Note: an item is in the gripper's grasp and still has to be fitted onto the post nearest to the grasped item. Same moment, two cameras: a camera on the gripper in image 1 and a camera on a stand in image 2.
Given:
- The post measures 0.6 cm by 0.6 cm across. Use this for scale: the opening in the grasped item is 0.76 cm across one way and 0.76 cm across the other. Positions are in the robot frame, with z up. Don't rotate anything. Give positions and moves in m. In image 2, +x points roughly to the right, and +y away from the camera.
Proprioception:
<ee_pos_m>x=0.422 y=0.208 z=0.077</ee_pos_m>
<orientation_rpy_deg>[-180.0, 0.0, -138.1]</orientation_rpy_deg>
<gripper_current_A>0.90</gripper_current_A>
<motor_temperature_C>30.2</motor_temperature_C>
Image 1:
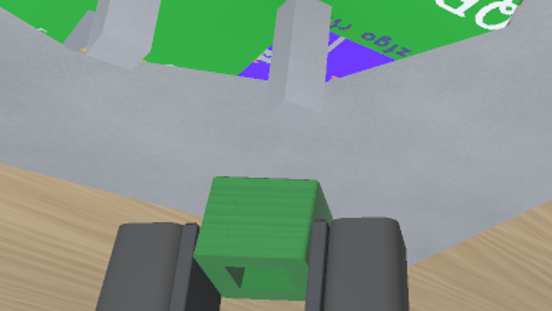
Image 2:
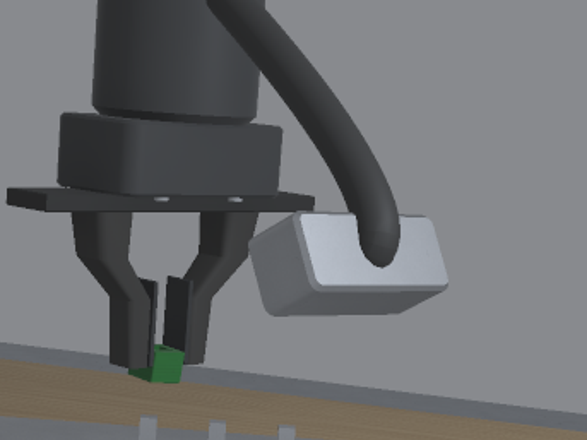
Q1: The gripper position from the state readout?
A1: x=0.422 y=0.208 z=0.077
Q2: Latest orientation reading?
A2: [-180.0, 0.0, -138.1]
